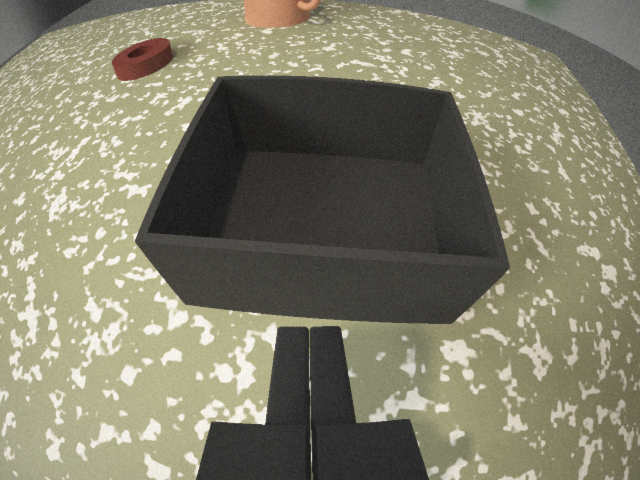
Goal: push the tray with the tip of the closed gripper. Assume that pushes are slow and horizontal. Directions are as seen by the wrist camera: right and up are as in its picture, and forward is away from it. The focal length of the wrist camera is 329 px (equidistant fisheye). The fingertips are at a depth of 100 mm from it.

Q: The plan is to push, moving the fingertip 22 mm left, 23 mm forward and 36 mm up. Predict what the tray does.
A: It slides, and turns clockwise by about 10° (seen from above).
